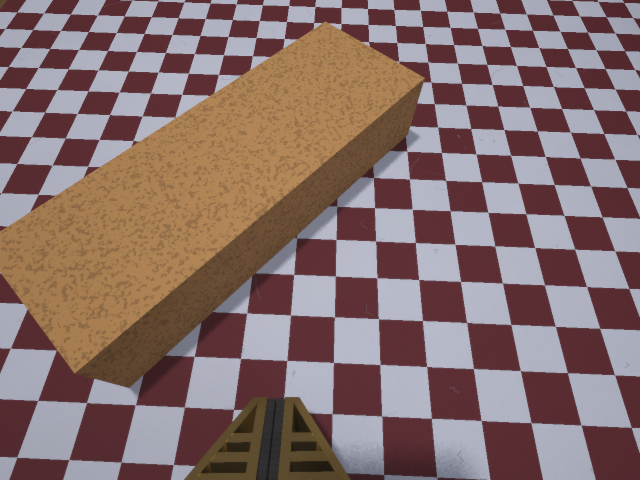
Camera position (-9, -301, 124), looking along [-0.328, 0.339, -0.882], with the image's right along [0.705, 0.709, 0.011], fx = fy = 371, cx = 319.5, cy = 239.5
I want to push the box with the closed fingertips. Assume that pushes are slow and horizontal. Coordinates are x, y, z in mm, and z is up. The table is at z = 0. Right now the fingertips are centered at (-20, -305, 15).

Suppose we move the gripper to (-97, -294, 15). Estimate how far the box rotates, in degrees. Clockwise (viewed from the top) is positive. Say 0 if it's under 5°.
27
